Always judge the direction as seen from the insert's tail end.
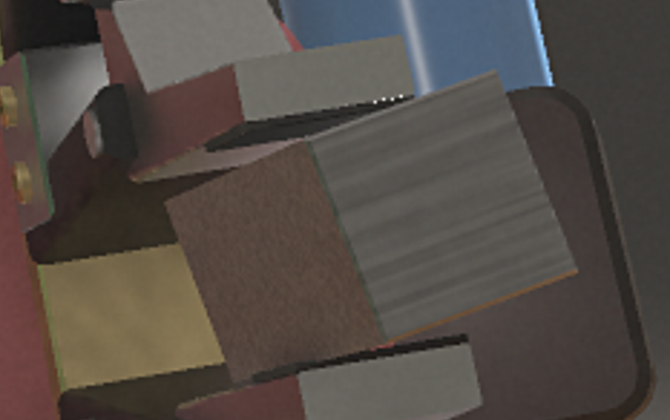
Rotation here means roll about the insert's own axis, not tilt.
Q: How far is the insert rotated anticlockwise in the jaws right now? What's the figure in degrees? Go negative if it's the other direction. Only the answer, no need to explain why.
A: -10
